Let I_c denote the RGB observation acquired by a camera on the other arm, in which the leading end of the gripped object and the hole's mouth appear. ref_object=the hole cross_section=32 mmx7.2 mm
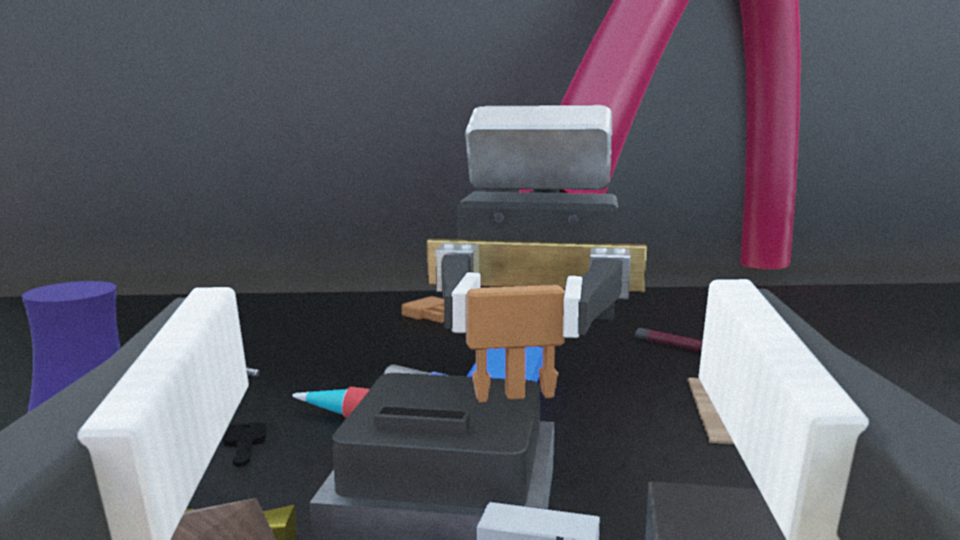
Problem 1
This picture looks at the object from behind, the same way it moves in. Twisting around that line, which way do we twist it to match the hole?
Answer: Clockwise.

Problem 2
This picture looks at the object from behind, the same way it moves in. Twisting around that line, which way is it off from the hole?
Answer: Counterclockwise.

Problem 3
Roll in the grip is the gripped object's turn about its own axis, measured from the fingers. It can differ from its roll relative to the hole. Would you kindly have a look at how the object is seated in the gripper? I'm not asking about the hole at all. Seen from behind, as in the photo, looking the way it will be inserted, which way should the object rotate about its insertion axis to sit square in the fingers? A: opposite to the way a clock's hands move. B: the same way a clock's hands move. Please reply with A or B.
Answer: B

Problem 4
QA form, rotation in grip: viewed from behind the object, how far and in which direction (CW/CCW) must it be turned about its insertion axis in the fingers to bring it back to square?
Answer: 18.7° CW

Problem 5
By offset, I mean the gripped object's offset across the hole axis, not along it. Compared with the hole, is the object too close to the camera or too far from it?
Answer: Too close

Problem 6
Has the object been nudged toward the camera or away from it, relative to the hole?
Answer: Toward it

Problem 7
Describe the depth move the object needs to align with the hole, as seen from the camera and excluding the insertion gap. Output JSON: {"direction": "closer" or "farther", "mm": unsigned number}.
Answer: {"direction": "farther", "mm": 4.3}

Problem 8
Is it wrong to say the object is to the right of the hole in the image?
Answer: No
